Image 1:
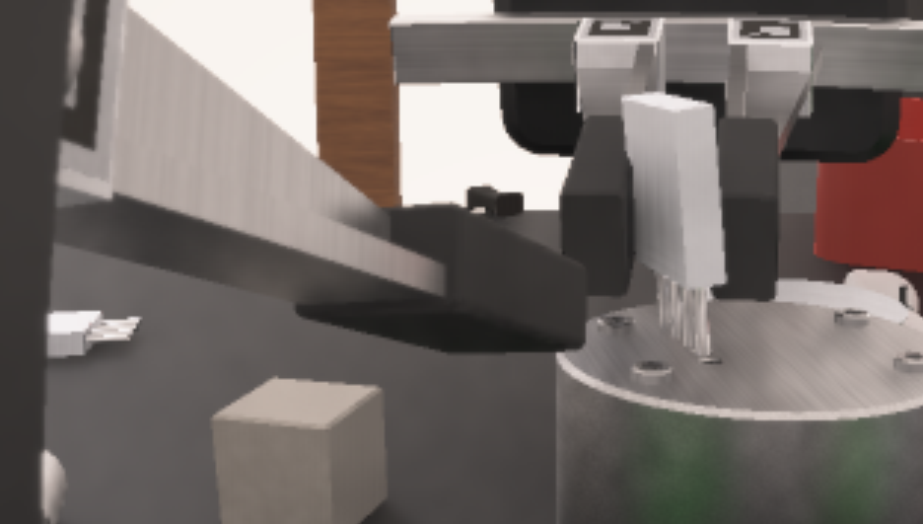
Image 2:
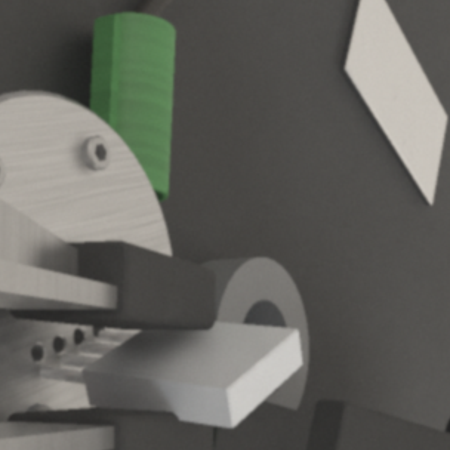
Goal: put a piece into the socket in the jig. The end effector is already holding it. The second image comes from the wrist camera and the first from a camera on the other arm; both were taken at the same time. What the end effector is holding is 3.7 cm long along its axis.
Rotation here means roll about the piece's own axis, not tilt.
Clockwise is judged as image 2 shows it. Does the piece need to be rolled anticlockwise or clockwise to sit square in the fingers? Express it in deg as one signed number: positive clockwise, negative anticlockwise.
25

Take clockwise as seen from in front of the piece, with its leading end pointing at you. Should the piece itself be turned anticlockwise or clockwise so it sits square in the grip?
anticlockwise
